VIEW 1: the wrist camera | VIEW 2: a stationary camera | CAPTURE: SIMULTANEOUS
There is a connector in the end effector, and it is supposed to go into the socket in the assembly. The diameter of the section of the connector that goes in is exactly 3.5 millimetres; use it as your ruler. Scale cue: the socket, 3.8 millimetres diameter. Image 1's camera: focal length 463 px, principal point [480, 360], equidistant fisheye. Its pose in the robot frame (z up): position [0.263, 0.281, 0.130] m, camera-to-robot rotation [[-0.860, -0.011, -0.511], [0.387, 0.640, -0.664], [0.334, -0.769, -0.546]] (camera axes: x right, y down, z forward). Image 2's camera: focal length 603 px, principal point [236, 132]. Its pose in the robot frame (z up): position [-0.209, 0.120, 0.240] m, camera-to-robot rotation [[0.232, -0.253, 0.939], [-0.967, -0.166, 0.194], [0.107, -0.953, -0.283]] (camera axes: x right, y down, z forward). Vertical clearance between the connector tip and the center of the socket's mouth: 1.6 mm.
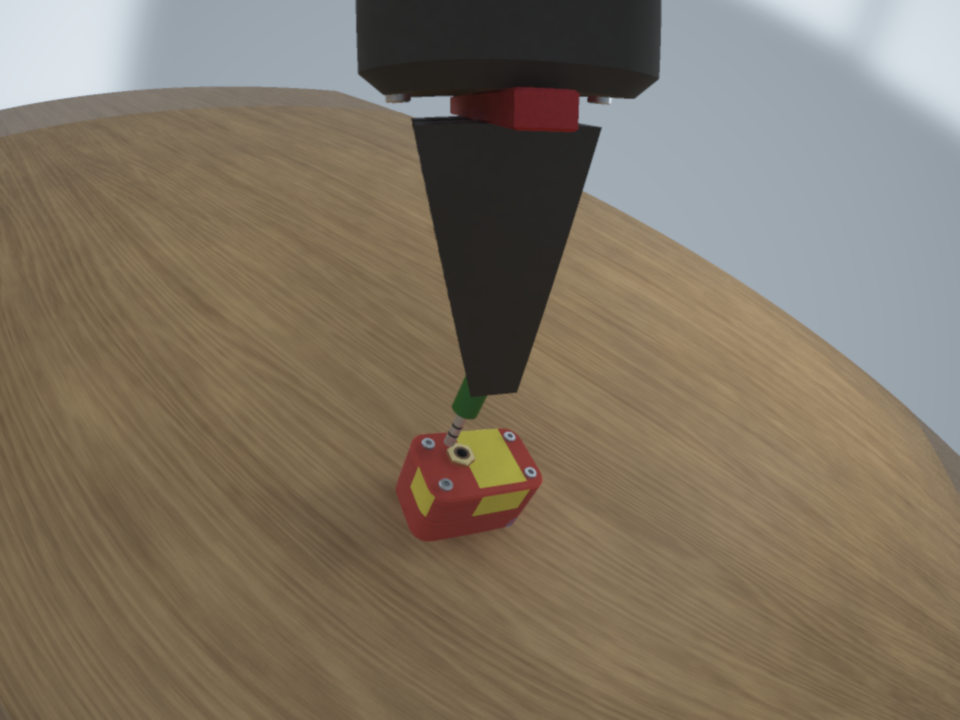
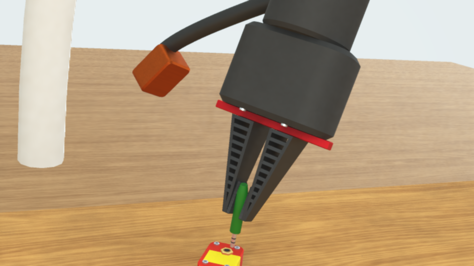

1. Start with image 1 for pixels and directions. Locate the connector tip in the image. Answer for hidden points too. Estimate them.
[448, 444]

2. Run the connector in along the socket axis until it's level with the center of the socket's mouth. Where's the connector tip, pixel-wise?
[447, 447]

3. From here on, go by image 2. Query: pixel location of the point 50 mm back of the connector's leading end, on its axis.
[243, 189]

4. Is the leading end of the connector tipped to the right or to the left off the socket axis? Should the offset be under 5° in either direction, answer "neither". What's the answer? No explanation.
neither

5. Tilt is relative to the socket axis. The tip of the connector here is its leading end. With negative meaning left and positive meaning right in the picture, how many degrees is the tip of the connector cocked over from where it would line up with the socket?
-4°

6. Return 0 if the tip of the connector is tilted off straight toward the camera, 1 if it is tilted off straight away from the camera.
1

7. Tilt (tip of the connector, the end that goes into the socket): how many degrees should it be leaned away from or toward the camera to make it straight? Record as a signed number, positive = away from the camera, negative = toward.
-6°

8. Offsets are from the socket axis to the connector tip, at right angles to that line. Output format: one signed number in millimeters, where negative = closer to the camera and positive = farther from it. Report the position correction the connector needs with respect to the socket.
-3.6

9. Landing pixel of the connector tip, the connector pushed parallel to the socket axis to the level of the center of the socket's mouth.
[231, 248]

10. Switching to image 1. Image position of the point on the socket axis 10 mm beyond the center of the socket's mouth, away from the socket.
[472, 431]

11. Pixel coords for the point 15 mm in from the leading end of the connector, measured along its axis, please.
[465, 408]

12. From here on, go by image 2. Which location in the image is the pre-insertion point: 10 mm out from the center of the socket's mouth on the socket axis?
[228, 238]

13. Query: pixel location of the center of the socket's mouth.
[226, 250]

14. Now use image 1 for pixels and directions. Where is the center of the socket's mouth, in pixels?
[461, 452]

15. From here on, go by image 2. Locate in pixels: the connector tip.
[232, 246]

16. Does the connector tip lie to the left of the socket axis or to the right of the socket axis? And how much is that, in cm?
right, 0.36 cm
